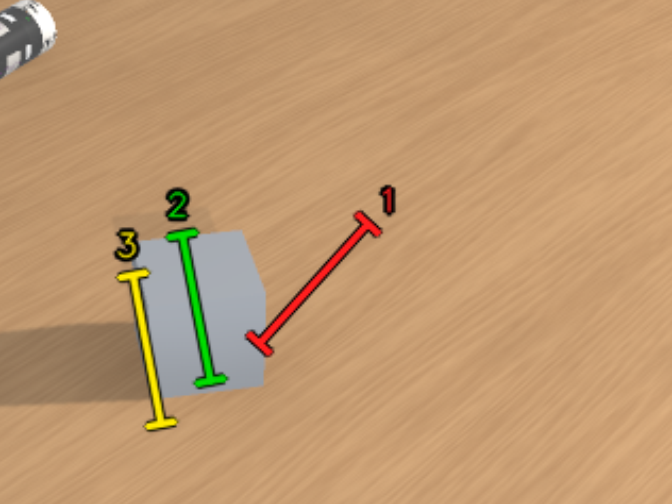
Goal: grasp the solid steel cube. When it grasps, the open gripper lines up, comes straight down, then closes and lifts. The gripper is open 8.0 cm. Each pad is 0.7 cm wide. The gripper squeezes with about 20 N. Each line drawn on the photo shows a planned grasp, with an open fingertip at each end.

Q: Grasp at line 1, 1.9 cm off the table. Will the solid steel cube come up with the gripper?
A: No
